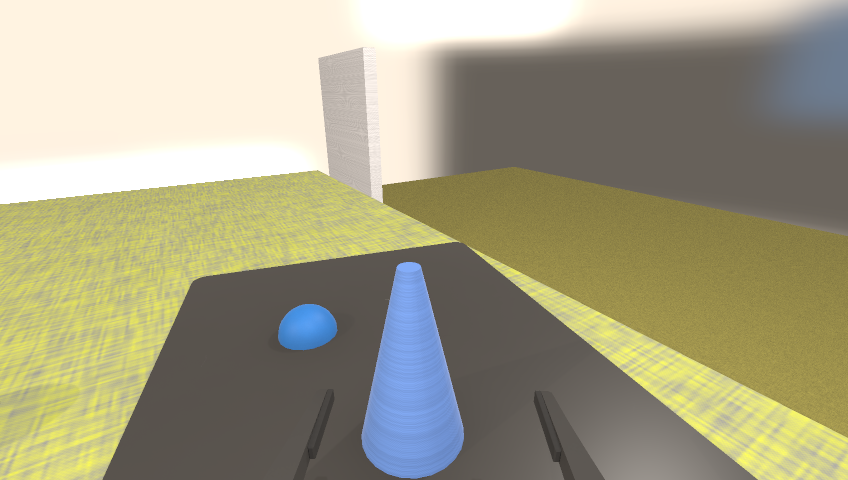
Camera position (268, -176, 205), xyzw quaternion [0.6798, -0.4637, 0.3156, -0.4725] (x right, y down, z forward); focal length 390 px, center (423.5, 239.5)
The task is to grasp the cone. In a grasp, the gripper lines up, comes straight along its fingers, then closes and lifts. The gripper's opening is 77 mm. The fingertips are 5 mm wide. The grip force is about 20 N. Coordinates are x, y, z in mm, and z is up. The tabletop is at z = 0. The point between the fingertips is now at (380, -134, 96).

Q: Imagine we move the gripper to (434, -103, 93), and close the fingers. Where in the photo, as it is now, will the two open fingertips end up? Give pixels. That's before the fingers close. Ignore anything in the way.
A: (341, 315) and (485, 315)

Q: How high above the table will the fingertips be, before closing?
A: 93 mm

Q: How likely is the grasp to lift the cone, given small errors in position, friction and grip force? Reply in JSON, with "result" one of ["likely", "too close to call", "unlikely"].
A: {"result": "unlikely"}

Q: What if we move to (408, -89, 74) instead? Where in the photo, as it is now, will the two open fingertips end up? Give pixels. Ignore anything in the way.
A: (294, 367) and (445, 368)

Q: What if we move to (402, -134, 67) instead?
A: (367, 411) and (534, 413)
